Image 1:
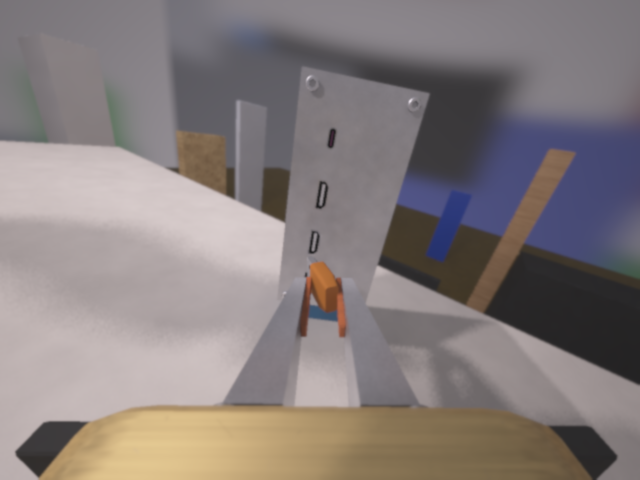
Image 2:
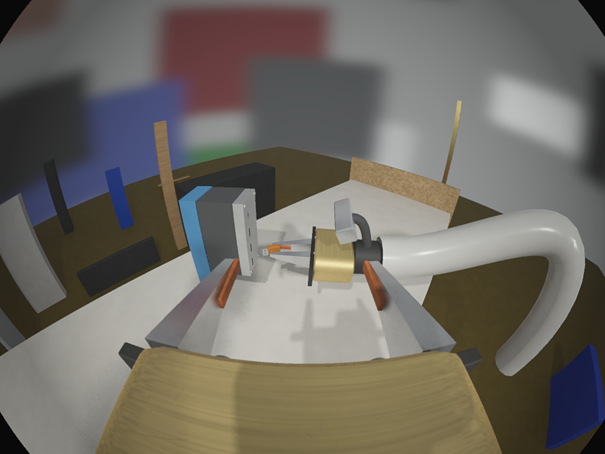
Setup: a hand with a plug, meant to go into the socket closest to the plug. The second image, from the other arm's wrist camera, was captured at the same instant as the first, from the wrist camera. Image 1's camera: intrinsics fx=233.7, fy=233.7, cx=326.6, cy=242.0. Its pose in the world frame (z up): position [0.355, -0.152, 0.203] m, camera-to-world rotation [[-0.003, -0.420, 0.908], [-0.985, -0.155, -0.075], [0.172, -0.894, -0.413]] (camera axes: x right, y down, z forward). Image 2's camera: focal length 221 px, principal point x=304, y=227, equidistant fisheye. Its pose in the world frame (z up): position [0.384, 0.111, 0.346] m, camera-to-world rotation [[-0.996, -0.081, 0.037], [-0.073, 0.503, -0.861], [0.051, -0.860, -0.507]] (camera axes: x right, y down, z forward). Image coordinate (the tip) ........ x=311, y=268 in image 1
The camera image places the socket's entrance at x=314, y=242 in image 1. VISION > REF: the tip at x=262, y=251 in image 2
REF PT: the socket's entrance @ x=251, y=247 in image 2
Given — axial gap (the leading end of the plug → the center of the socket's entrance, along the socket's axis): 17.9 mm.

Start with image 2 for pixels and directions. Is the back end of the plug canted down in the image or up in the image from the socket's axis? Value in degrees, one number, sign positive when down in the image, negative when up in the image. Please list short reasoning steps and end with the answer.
Tip at x=262, y=251
20 mm back along its center line: x=275, y=249
If it were straight, that would be at x=275, y=252
The difference has a component of 3.5 px up in the image
At about 0.65 px/mm, that's 3.5 / 0.65 = 5.4 mm
Its back end leans asin(5.4 / 20) = 16° that way, so its tip points down in the image
=> -16
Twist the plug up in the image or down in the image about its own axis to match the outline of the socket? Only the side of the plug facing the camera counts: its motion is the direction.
Up
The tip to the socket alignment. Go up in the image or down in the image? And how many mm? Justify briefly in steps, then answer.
Tip at x=262, y=251, socket at x=251, y=247
Gap along the axis ≈ 17.9 mm
Pushed straight in, it lands at x=251, y=250
Its miss has a component of 2.9 px down in the image
Scale that way ≈ 0.64 px/mm
Offset = 2.9 / 0.64 = 4.5 mm
=> 4.5 mm up
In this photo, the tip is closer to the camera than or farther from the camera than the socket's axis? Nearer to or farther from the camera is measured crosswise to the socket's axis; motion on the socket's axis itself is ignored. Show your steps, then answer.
Image 2: tip at x=262, y=251, socket at x=251, y=247
Image 1: tip at x=311, y=268, socket at x=314, y=242
Let g be the gap along the axis, d the offset away from image 2's camera, and s the offset downward in image 2
s ≈ 4.6 mm
In image 2 it looks 18.2 mm out along the axis: 0.96 g + 0.27 d = 18.2
In image 1 it looks 0.0 mm across the axis (right is positive): 0.76 d - 0.64 s = 0.0
Solving: g = 17.9 mm, d = 3.9 mm
=> Farther
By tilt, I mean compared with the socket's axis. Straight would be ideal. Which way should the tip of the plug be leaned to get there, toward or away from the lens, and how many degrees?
Away from the lens, 14°
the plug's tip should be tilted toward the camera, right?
no
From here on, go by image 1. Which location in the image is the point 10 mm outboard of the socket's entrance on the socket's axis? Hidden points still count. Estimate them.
x=313, y=250
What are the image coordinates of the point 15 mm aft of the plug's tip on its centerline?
x=321, y=283
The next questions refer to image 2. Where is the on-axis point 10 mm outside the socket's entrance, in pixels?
x=257, y=248
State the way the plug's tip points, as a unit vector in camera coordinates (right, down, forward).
[-0.96, 0.16, -0.23]
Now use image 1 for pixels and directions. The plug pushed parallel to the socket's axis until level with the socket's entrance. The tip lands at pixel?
x=313, y=252
